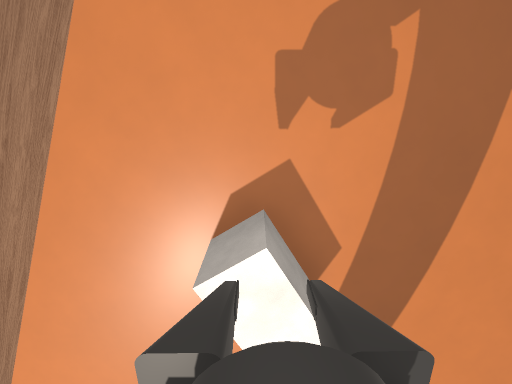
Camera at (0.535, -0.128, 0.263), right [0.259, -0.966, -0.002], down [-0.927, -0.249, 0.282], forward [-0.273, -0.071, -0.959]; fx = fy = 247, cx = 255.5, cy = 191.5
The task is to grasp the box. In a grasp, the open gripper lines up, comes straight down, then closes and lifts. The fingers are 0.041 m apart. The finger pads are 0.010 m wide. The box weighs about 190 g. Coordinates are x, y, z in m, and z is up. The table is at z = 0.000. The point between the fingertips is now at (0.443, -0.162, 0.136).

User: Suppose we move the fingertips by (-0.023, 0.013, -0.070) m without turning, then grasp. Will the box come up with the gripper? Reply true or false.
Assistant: false

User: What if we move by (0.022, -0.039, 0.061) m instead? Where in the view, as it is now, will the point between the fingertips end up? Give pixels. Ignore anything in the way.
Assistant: (404, 371)

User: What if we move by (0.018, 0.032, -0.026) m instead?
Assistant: (231, 229)
